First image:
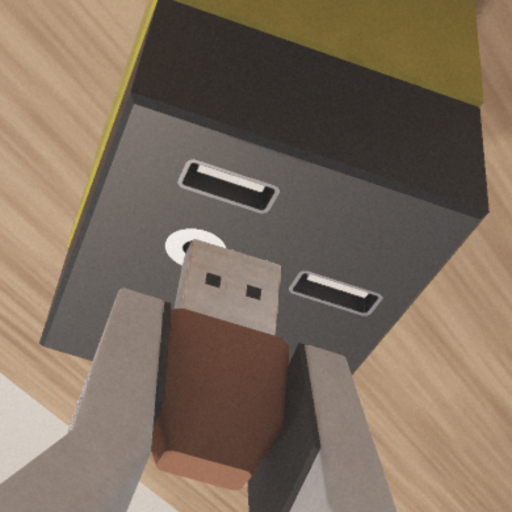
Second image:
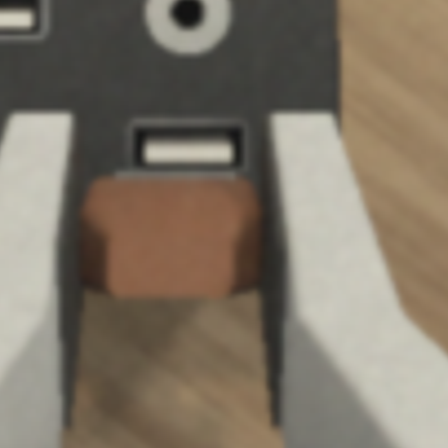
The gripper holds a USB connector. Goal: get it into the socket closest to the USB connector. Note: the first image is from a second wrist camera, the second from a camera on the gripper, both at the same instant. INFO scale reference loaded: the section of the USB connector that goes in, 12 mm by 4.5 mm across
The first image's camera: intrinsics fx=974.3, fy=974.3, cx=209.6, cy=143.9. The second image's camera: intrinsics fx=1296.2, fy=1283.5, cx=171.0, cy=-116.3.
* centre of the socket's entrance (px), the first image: (228, 186)
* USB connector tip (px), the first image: (232, 260)
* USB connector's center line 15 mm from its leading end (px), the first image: (218, 359)
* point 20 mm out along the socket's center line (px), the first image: (208, 301)
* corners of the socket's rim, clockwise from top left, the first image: (191, 161), (276, 189), (264, 211), (180, 184)
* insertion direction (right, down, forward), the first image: [0.14, -0.69, 0.71]
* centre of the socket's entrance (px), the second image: (188, 146)
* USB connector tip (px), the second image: (173, 192)
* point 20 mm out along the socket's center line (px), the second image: (190, 179)
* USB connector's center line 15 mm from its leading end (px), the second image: (171, 226)
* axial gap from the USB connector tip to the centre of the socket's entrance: 14 mm
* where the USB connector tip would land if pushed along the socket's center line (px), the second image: (173, 167)
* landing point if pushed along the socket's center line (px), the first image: (245, 179)

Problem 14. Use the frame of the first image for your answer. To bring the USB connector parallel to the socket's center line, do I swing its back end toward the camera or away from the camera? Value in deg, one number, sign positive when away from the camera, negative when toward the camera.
0

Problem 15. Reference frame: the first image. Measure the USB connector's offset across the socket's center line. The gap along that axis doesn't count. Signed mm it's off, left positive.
-2 mm

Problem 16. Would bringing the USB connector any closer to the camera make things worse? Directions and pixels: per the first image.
Yes

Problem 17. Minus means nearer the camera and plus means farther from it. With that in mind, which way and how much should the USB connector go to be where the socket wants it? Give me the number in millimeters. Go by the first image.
+2 mm
